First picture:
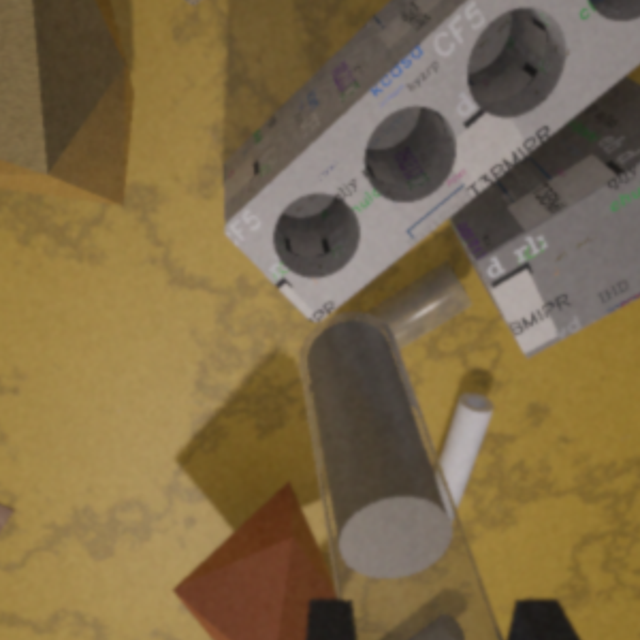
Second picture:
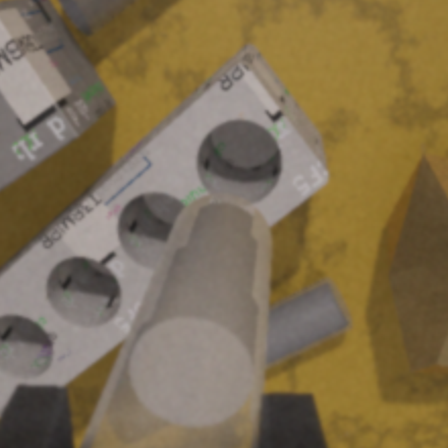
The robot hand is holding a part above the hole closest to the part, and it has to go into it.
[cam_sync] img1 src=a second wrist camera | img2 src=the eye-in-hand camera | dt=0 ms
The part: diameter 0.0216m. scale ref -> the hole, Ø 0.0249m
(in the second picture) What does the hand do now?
It's lined up and straight, so guide it straight in.
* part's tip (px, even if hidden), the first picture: (347, 354)
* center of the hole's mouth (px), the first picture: (316, 237)
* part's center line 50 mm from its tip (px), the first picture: (387, 507)
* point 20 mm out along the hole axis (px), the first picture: (324, 267)
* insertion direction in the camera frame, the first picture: [-0.06, -0.65, 0.76]
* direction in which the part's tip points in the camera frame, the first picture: [-0.06, -0.65, 0.76]
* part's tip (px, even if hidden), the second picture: (221, 242)
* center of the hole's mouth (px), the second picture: (239, 164)
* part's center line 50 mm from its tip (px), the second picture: (196, 349)
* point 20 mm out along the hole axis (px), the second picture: (234, 182)
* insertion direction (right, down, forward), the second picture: [0.10, -0.50, 0.86]
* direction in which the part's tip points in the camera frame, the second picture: [0.10, -0.50, 0.86]
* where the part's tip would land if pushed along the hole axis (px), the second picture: (239, 166)
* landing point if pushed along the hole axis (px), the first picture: (316, 234)
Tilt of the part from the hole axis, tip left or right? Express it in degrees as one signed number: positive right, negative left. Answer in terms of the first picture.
0
